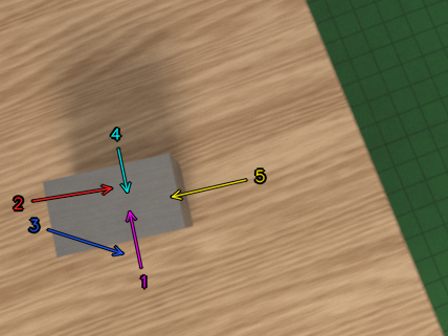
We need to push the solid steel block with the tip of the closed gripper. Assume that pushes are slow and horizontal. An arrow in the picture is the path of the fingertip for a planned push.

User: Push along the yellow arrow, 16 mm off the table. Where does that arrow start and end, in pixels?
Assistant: From (246, 179) to (172, 196)

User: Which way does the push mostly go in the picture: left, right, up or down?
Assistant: left

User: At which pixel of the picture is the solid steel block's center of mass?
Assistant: (124, 205)

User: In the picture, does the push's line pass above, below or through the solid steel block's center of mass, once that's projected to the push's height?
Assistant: Through it

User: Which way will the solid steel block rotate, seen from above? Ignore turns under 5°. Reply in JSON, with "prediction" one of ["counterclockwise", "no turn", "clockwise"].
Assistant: {"prediction": "no turn"}
